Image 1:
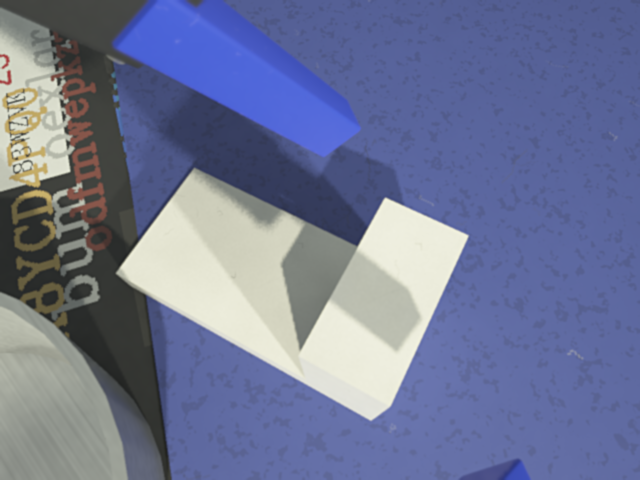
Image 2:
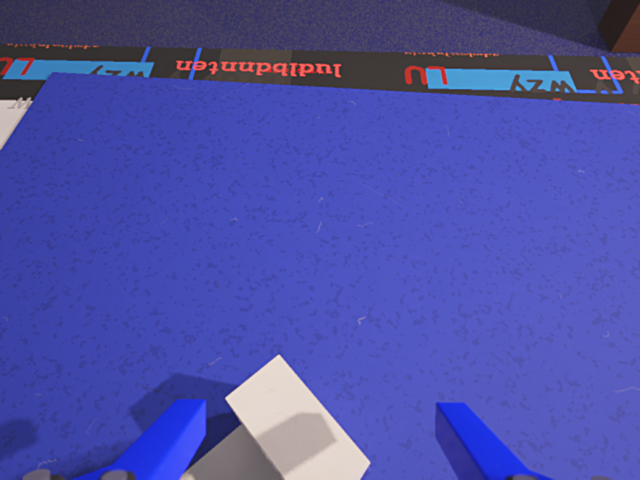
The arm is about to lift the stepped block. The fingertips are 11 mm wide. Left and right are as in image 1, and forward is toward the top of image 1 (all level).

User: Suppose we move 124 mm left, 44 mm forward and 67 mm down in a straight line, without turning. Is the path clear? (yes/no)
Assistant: no
